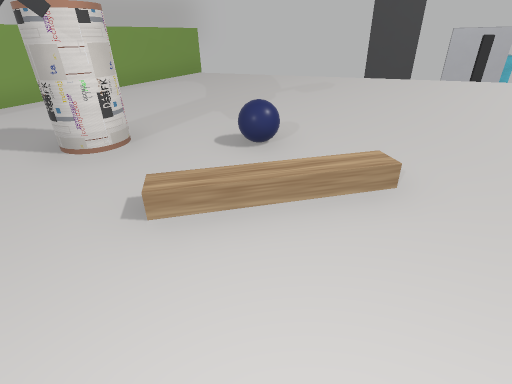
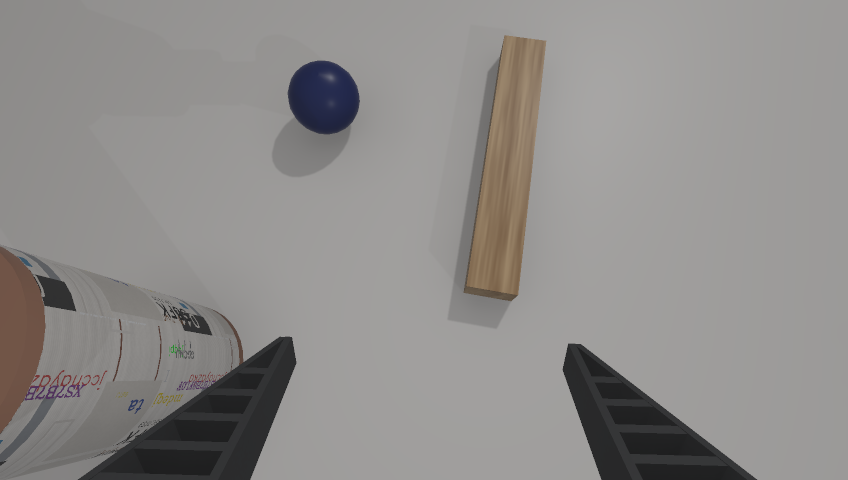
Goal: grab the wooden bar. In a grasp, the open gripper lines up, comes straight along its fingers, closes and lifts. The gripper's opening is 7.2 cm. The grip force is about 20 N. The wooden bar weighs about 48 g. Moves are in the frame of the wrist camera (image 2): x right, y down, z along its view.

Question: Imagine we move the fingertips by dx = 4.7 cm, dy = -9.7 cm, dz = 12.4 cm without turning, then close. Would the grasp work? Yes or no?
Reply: No

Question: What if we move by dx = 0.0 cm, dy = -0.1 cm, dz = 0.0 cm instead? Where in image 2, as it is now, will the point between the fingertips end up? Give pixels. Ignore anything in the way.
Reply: (428, 351)

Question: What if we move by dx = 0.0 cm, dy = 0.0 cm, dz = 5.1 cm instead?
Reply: (427, 317)
